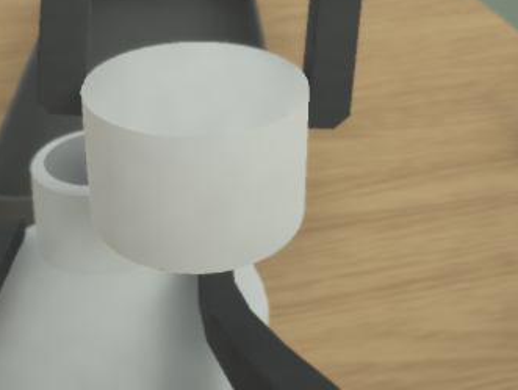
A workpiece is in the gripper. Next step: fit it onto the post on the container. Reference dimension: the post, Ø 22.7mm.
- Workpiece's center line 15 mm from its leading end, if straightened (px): [196, 93]
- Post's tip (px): [101, 156]

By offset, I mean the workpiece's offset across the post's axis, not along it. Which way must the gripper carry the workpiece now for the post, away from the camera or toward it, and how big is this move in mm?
Away from the camera, 22 mm.
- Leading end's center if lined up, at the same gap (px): [100, 132]
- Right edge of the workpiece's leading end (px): [300, 194]
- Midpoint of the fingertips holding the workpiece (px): [193, 118]
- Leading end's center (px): [197, 201]
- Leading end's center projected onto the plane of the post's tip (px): [197, 230]
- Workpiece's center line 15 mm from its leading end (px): [195, 96]

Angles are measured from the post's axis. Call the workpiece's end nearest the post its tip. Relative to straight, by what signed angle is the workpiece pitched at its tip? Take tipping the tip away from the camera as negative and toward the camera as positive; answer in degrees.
-3°

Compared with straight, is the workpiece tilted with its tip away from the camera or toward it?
It's tilted with its tip away from the camera.
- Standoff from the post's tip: 4 mm
